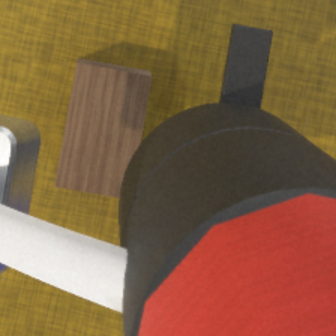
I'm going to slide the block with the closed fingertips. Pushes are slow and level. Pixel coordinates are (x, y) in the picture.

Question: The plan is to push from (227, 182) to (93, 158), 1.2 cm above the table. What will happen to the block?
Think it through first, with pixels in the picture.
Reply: In the picture, it goes mostly left.
The center of mass is at (103, 126).
The push's line passes below the center of mass.
Pushing left, below the center of mass, turns it clockwise.
Answer: It slides, and turns clockwise by about 30° (seen from above).
